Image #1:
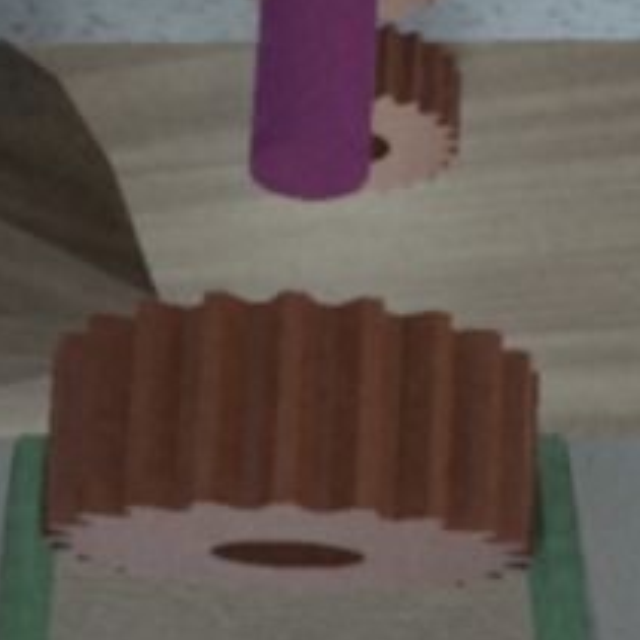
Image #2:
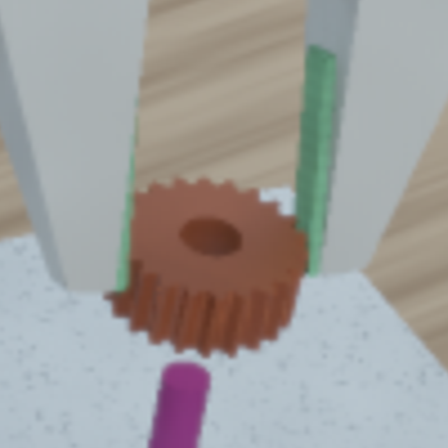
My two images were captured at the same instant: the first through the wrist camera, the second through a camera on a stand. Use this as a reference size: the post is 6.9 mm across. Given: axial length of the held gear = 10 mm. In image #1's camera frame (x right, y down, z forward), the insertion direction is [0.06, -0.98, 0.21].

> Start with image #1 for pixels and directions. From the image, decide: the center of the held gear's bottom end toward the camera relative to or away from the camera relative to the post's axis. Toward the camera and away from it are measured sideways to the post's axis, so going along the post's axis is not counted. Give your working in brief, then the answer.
Image #1: leading end at (296, 374), post at (308, 172)
Image #2: leading end at (197, 295), post at (186, 375)
Let g be the gap along the axis, d the offset away from image #1's camera, and s the offset to the right in image #1
s ≈ 0.0 mm
In image #1 it looks 10.5 mm out along the axis: 0.88 g + 0.47 d = 10.5
In image #2 it looks 10.7 mm out along the axis: 0.81 g - 0.53 d + 0.26 s = 10.7
Solving: g = 12.5 mm, d = -1.1 mm
Answer: Toward
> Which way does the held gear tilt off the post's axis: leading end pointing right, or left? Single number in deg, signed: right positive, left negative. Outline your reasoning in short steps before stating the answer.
Leading end at (296, 374)
10 mm back along its center line: (287, 557)
If it were straight, that would be at (285, 554)
The difference has a component of 2.3 px right
At about 18.95 px/mm, that's 2.3 / 18.95 = 0.1 mm
Its tail end leans asin(0.1 / 10) = 1° that way, so its leading end points left
Answer: -1
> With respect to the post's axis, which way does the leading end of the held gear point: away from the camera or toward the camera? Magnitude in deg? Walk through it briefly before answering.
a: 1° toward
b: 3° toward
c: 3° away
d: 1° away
Leading end at (296, 374)
10 mm back along its center line: (287, 557)
If it were straight, that would be at (285, 554)
The difference has a component of 2.8 px away from the camera
At about 4.48 px/mm, that's 2.8 / 4.48 = 0.6 mm
Its tail end leans asin(0.6 / 10) = 3° that way, so its leading end points toward the camera
Answer: b
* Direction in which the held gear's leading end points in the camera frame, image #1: [0.05, -0.99, 0.15]
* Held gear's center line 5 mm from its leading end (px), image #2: (204, 266)
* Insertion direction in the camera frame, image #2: [-0.02, 0.71, 0.70]
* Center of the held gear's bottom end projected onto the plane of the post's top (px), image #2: (183, 371)
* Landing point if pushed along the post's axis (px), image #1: (308, 162)
